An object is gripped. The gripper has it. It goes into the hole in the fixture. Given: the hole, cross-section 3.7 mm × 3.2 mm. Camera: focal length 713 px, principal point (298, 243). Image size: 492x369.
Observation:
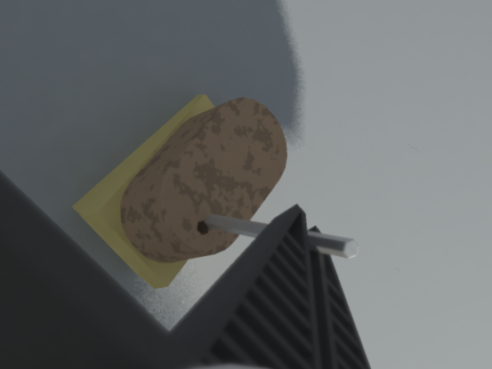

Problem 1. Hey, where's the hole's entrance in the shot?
(203, 227)
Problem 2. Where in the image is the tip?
(210, 220)
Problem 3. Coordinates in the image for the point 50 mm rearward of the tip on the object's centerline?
(325, 243)
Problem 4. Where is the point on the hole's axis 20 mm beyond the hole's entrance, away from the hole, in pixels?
(258, 214)
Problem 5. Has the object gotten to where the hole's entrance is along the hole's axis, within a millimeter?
Yes
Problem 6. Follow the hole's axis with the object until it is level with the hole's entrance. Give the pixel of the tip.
(209, 221)
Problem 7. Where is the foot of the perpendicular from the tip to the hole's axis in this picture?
(204, 227)
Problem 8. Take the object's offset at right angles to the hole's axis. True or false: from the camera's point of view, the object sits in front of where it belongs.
False
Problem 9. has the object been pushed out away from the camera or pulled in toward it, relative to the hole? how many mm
pushed out away from the camera, 2 mm
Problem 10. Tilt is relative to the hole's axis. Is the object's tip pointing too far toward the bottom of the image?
No
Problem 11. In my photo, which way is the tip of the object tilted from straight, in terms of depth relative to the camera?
Away from the camera
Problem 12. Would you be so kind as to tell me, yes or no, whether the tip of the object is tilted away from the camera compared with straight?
Yes
